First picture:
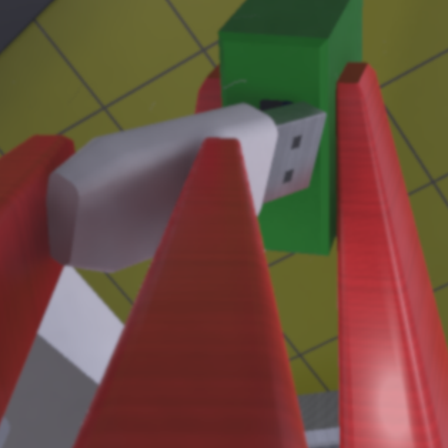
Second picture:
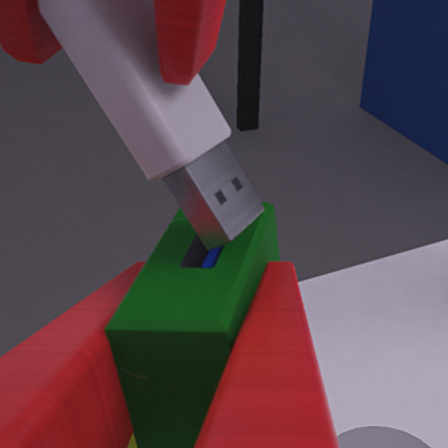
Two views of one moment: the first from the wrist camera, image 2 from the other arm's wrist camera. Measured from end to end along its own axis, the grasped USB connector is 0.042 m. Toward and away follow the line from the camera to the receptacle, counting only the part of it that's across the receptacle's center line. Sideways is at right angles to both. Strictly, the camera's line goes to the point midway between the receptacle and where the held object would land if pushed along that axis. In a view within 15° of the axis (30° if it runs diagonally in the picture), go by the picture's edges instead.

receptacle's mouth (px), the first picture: (277, 139)
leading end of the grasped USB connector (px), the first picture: (306, 144)
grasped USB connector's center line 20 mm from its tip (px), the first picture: (206, 174)
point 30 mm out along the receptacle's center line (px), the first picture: (219, 247)
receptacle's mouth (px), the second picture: (207, 245)
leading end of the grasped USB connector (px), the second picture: (237, 229)
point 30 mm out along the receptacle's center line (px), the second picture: (172, 37)
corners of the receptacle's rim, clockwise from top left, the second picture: (201, 225), (233, 225), (214, 268), (178, 267)
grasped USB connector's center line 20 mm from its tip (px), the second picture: (161, 105)
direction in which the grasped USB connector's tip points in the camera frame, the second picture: [0.45, 0.82, 0.34]
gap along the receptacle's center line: 2.4 mm
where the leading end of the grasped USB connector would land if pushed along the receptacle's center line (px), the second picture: (239, 243)
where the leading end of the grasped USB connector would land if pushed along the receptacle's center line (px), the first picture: (309, 137)

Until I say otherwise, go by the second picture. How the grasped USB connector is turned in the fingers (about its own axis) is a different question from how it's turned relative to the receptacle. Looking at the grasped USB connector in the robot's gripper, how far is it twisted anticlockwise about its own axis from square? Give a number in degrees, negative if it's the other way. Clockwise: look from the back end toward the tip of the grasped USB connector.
-16

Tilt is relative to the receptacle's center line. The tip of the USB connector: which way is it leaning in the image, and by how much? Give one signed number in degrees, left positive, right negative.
-23°

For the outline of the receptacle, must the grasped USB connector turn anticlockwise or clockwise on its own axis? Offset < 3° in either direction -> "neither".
anticlockwise

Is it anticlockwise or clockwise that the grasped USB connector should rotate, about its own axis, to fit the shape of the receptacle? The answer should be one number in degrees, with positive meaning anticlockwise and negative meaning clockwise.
12

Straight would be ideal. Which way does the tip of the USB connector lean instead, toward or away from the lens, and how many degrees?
Toward the lens, 18°

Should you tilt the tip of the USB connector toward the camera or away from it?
away

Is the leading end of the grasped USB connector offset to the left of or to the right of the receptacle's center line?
right

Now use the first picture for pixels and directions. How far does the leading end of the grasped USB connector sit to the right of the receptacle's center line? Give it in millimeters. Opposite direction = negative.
3.9
